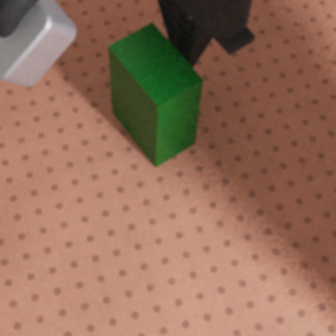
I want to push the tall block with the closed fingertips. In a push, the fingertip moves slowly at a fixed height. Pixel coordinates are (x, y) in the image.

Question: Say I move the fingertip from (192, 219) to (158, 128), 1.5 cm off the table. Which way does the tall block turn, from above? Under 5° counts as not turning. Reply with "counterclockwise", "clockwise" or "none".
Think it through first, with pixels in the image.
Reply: In the image, it goes mostly up.
The center of mass is at (154, 97). Projected to the push's height, it's at (153, 116).
The push's line passes through the center of mass.
Pushing up, through the center of mass, slides it with almost no turn.
Answer: none
